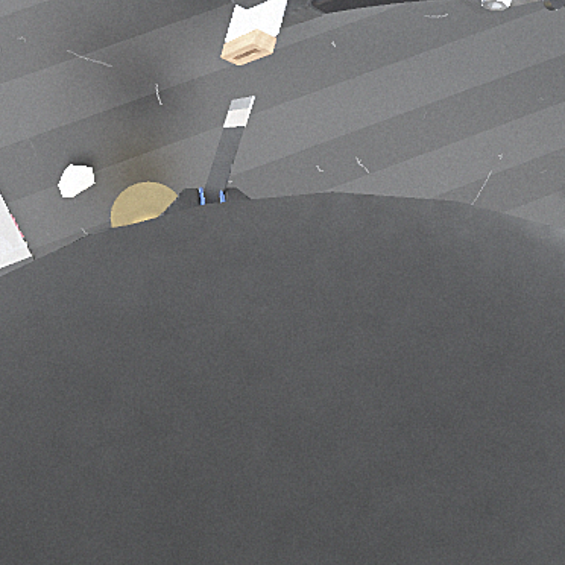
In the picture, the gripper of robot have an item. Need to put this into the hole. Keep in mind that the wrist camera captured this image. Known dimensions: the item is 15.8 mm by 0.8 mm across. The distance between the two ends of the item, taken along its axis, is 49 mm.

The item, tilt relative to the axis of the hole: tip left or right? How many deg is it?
1° right
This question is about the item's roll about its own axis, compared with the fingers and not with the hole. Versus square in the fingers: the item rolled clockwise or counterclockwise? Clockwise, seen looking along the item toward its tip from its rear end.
clockwise
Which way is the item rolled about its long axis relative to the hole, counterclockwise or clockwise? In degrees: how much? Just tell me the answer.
2° counterclockwise
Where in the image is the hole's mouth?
[245, 55]
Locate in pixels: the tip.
[242, 98]
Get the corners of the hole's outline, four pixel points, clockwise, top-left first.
[231, 58], [255, 48], [260, 51], [235, 61]
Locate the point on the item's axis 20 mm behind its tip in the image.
[225, 155]
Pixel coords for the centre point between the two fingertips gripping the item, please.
[210, 205]
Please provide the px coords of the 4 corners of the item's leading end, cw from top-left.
[231, 100], [252, 96], [254, 96], [233, 100]
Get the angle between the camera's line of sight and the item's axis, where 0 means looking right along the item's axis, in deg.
77
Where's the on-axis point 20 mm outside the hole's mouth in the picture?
[229, 111]
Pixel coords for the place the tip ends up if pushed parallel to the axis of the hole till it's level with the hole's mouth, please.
[254, 57]
